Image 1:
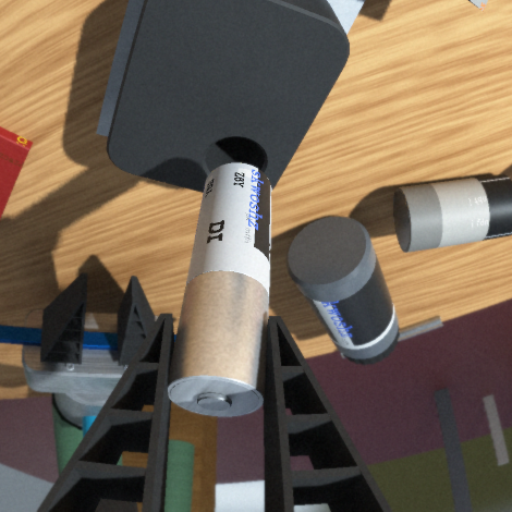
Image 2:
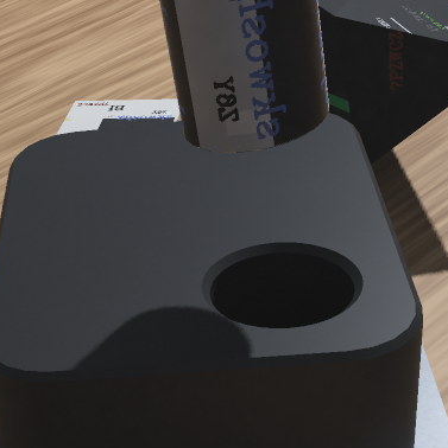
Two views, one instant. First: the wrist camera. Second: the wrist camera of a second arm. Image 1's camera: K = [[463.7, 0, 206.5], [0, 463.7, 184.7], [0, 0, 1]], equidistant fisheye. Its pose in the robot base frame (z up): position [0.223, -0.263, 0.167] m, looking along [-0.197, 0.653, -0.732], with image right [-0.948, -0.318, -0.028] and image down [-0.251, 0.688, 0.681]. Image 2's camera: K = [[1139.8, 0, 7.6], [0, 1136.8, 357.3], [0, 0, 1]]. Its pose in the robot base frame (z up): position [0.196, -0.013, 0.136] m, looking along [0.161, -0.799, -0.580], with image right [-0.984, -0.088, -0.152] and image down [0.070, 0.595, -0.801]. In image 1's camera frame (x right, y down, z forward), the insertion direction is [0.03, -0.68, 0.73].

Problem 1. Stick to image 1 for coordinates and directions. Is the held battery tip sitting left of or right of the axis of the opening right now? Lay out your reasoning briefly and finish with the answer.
Tip at (238, 188), opening at (234, 162)
Gap along the axis ≈ 23.1 mm
Pushed straight in, it lands at (236, 143)
Its miss has a component of 2.3 px right
Scale that way ≈ 2.81 px/mm
Offset = 2.3 / 2.81 = 0.8 mm
Final answer: right

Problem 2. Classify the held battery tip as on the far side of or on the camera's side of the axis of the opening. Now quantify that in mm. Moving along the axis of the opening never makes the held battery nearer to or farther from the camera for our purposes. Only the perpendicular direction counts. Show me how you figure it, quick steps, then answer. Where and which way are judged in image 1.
Image 1: tip at (238, 188), opening at (234, 162)
Image 2: tip at (255, 121), opening at (280, 283)
Let g be the gap along the axis, d the offset away from image 1's camera, and s the offset to the right in image 1
s ≈ 0.8 mm
In image 1 it looks 8.3 mm out along the axis: 0.64 g + 0.76 d = 8.3
In image 2 it looks 23.8 mm out along the axis: 0.84 g - 0.49 d + 0.25 s = 23.8
Solving: g = 23.1 mm, d = -8.5 mm
Final answer: 8.5 mm to the camera's side

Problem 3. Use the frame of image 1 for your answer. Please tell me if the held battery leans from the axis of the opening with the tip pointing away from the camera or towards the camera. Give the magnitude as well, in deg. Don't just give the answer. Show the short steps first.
If it were straight, the held battery would be seen about 43° from end-on
It's seen about 40° from end-on
Its tail end leans 43 - 40 = 3° towards the camera, so its tip points away from the camera
Final answer: 3° away

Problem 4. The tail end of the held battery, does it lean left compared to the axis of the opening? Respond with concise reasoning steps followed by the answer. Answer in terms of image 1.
Tip at (238, 188)
50 mm back along its center line: (223, 323)
If it were straight, that would be at (241, 330)
The difference has a component of 17.4 px left
At about 4.18 px/mm, that's 17.4 / 4.18 = 4.2 mm
Its tail end leans asin(4.2 / 50) = 5° that way, so its tip points right
Final answer: yes
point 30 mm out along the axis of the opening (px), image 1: (236, 223)
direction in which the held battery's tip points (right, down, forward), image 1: [0.12, -0.63, 0.77]
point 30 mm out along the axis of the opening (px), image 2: (278, 99)
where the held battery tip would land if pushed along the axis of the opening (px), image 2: (259, 255)
